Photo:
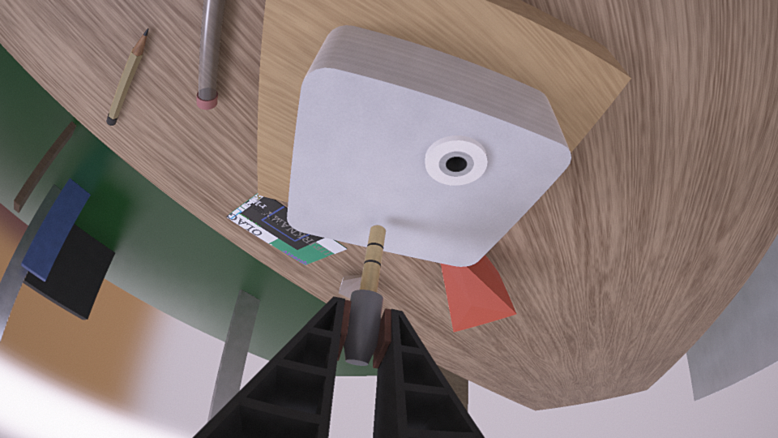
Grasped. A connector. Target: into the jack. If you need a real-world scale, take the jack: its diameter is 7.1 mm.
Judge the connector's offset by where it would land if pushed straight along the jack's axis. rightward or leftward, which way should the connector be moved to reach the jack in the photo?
rightward

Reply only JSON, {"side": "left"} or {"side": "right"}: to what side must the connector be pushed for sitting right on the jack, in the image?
{"side": "right"}

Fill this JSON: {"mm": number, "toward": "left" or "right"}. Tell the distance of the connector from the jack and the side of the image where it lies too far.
{"mm": 27, "toward": "left"}

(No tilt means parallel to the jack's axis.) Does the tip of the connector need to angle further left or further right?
Further left

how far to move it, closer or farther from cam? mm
closer, 34 mm

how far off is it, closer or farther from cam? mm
farther, 34 mm

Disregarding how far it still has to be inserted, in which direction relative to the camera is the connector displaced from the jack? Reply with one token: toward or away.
away
